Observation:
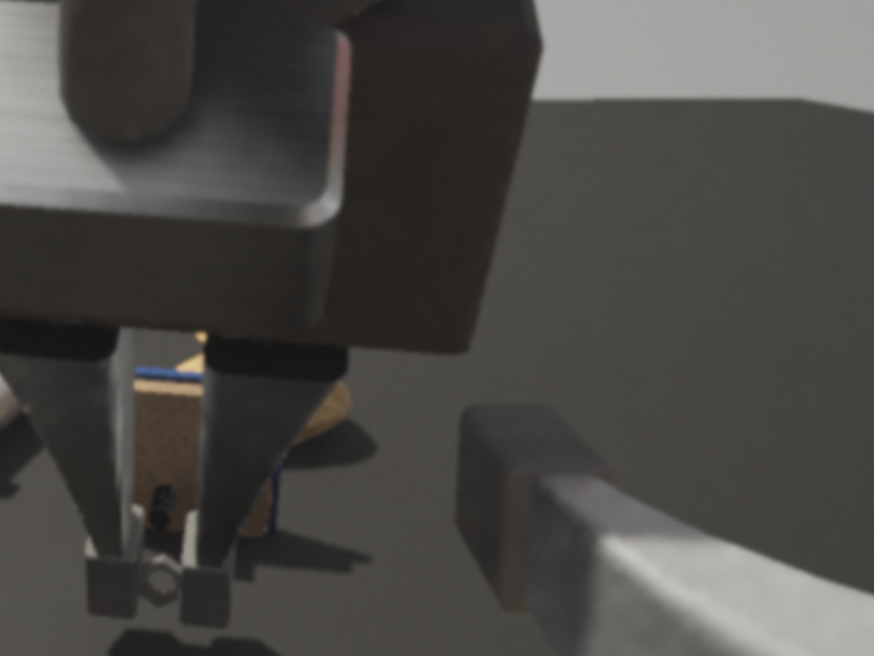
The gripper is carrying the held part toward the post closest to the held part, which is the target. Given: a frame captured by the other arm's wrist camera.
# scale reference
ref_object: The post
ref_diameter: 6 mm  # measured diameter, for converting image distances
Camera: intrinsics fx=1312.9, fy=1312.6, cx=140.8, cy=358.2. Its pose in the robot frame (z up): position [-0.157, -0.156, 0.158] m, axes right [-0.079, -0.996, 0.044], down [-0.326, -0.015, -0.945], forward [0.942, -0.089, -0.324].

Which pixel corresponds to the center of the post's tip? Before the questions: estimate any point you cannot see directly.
(159,518)

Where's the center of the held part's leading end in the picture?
(162,577)

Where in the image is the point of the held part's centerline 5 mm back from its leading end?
(160,584)

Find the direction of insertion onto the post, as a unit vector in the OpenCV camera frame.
[0.11, -0.32, 0.94]

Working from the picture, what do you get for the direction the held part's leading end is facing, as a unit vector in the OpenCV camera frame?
[0.11, -0.16, 0.98]

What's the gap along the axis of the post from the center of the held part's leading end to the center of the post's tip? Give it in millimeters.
33 mm

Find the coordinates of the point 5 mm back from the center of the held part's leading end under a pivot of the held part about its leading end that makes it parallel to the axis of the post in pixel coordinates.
(160,588)

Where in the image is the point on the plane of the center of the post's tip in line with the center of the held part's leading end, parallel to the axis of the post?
(174,515)

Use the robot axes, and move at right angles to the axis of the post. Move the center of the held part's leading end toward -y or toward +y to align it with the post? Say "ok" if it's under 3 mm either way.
+y

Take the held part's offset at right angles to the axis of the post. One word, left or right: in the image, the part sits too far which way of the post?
right

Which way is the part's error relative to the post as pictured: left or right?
Right

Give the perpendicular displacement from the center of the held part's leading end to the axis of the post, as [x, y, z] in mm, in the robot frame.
[0.7, 3.8, -1.2]

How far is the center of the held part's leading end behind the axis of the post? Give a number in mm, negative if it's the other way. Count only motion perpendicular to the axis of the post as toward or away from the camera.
-2

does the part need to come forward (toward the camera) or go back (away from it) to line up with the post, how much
back, 2 mm

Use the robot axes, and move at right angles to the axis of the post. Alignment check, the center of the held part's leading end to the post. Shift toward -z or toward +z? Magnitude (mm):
-z, 1 mm

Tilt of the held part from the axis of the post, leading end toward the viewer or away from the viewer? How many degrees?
Can't tell exactly from this view: probably between 4 degrees toward and 28 degrees away. I'd look again from closer, or from another side.

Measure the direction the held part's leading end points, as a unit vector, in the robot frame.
[0.97, -0.19, -0.16]
